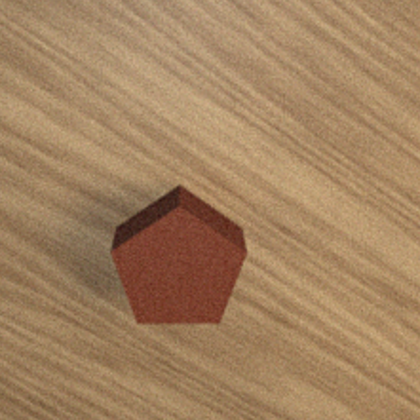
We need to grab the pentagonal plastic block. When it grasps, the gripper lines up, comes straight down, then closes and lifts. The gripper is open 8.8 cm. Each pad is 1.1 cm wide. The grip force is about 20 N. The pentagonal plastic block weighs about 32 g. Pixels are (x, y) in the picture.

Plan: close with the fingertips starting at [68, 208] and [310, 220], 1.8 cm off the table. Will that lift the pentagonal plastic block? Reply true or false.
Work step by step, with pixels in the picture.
Way in: clear.
The fingers overlap it by 0.4 cm from their tips.
They only catch its edge, so the first finger pushes it aside.
Answer: false
